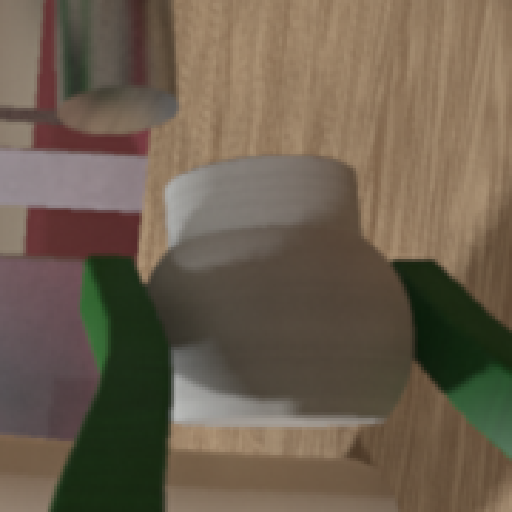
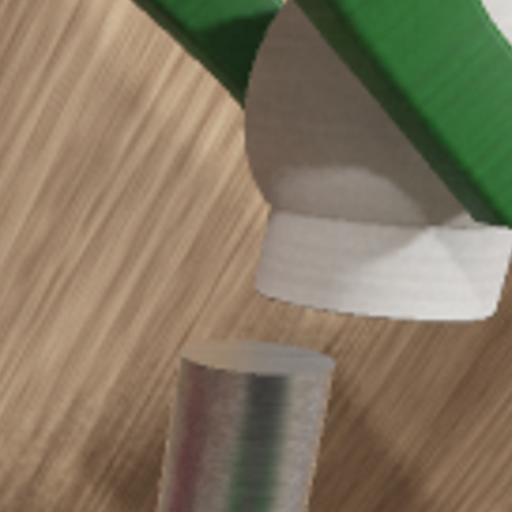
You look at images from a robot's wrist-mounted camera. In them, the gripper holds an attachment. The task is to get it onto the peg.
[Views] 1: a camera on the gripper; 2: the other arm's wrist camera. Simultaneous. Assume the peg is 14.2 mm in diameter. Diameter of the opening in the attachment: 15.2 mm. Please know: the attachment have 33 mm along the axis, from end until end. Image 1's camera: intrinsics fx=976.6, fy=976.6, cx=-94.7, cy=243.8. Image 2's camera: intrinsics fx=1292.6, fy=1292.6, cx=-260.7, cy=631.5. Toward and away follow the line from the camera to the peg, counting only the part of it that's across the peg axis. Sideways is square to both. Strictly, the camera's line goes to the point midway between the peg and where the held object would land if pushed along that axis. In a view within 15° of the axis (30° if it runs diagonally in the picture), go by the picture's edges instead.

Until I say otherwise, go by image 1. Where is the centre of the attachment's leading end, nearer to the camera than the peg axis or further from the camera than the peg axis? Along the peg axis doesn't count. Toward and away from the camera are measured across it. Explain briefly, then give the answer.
Image 1: leading end at (257, 182), peg at (117, 111)
Image 2: leading end at (369, 300), peg at (256, 356)
Let g be the gap along the axis, d the offset away from image 1's camera, and s the offset to the right in image 1
s ≈ 16.7 mm
In image 1 it looks 11.1 mm out along the axis: 0.92 g + 0.39 d - 0.03 s = 11.1
In image 2 it looks 10.9 mm across the axis (right is positive): 0.77 d - 0.64 s = 10.9
Solving: g = 0.7 mm, d = 28.0 mm
Answer: further
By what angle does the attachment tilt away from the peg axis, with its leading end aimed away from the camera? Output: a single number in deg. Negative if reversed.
-2
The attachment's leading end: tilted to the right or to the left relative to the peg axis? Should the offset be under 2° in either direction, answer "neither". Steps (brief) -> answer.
Leading end at (257, 182)
30 mm back along its center line: (274, 399)
If it were straight, that would be at (274, 398)
The difference has a component of 0.2 px to the right
At about 8.07 px/mm, that's 0.2 / 8.07 = 0.0 mm
Its rear end leans asin(0.0 / 30) = 0° that way
Answer: neither
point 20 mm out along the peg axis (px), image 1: (123, 275)
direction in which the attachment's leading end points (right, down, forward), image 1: [0.01, -0.97, 0.23]
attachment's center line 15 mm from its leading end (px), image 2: (403, 160)
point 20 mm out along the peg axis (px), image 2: (294, 135)
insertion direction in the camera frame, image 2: [0.00, 0.90, 0.43]
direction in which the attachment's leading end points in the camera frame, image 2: [-0.04, 0.91, 0.41]
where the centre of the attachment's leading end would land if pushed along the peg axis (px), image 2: (368, 306)
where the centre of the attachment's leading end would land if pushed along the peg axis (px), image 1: (257, 177)
